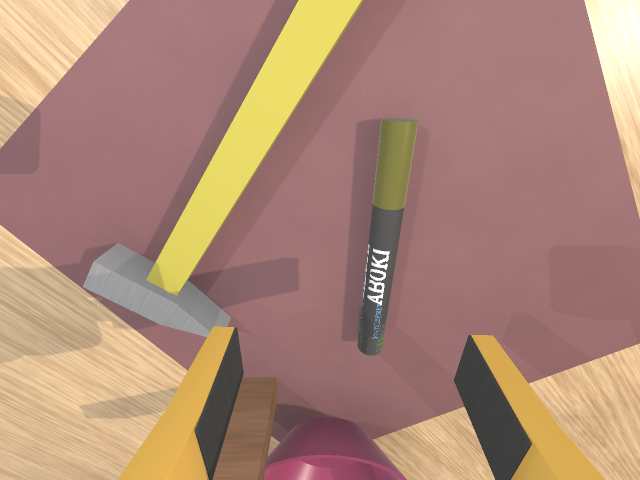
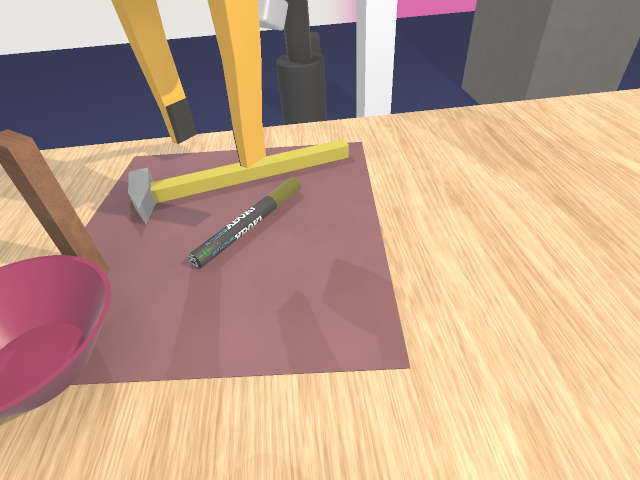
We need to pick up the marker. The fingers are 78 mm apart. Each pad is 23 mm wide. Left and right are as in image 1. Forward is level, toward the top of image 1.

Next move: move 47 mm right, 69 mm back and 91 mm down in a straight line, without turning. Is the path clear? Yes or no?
No
